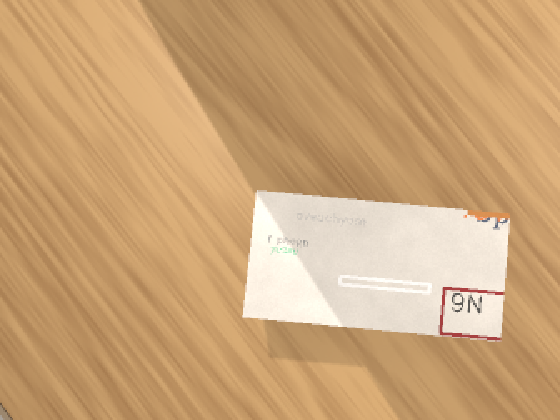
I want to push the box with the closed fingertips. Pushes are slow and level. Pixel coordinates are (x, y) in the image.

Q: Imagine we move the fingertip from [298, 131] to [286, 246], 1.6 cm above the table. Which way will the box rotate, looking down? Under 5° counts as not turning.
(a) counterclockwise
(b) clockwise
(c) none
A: a

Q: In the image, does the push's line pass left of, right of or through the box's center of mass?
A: Left of it

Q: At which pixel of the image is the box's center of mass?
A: [377, 262]

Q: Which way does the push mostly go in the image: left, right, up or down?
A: down
